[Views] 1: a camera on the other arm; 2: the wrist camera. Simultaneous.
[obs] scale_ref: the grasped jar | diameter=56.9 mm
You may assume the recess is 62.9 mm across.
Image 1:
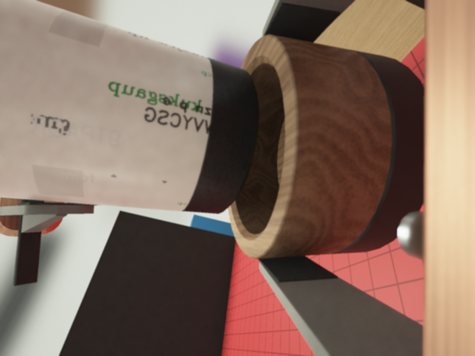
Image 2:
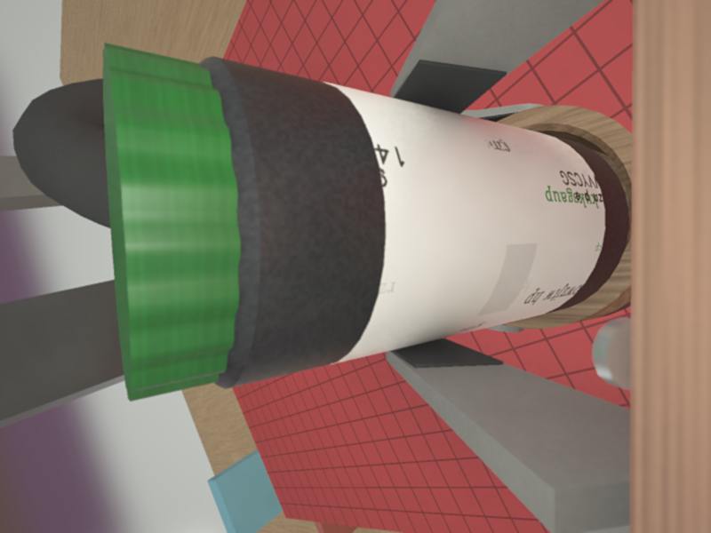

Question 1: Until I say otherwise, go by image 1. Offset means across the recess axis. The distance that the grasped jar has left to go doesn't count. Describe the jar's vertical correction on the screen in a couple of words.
Move it down

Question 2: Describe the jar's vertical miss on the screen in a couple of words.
Too far up

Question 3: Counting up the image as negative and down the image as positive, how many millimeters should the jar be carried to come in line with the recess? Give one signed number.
+2.3 mm

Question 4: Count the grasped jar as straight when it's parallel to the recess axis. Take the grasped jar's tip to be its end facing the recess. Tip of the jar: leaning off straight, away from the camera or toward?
Away

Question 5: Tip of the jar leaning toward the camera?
No

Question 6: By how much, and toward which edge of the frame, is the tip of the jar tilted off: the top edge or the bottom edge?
6.9° toward the bottom edge

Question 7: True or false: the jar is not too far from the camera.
False

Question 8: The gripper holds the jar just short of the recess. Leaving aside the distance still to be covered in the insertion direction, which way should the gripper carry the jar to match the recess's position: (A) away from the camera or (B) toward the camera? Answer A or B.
B
